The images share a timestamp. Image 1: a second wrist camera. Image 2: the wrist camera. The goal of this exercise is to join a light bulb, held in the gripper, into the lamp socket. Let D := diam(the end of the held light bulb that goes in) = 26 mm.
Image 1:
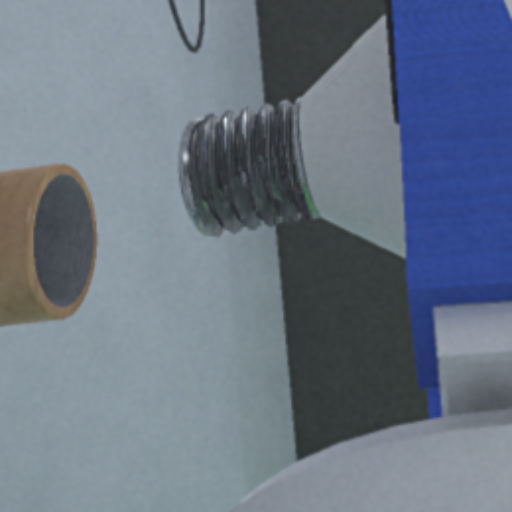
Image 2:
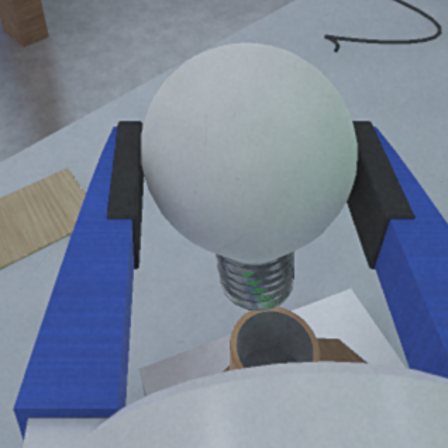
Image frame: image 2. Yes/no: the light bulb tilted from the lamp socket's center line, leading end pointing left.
No
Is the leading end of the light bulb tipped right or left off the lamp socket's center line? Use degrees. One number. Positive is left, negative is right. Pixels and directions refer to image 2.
-4
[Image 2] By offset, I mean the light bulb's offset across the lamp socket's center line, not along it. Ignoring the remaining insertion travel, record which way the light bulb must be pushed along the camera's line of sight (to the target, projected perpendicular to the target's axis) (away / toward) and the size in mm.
Toward, 5.8 mm
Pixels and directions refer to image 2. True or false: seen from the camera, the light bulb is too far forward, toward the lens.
False
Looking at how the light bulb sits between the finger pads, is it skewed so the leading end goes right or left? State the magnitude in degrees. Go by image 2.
Right, 8°
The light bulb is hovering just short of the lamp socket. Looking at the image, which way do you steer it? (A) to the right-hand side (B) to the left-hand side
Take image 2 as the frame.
A
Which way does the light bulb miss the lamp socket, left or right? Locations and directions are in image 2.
left
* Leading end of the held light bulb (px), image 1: [199, 176]
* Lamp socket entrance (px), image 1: [65, 238]
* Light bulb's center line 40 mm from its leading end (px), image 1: [381, 143]
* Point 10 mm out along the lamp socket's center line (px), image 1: [109, 233]
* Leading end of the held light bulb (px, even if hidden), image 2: [256, 278]
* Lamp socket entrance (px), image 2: [274, 346]
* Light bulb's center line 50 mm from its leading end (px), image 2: [248, 173]
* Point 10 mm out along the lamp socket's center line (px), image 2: [275, 331]
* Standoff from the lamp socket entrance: 30.5 mm
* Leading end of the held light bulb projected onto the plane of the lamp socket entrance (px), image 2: [255, 328]
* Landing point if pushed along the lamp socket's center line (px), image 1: [64, 194]
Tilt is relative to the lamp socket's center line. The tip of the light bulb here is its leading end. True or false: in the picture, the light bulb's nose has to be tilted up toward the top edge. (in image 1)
True
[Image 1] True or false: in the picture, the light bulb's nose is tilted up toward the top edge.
False
